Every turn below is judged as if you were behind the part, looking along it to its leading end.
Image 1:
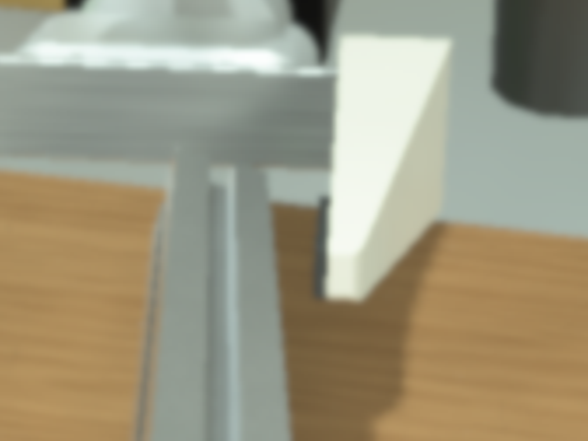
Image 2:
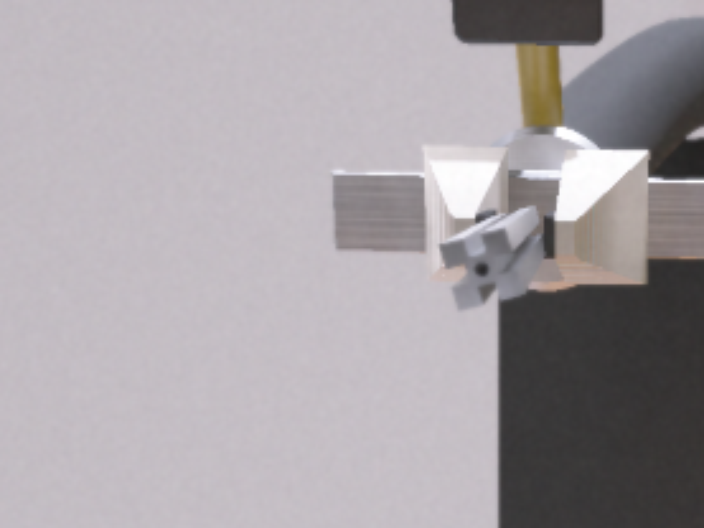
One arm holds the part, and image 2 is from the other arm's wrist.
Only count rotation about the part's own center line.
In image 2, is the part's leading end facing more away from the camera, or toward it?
toward

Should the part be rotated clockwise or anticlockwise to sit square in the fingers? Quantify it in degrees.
15.9° anticlockwise
